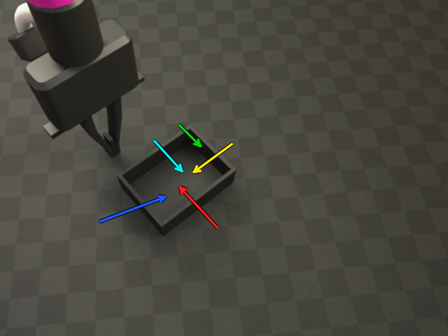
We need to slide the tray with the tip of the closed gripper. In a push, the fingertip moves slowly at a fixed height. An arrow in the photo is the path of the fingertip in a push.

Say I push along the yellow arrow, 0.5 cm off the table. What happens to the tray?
It slides along with almost no turn.
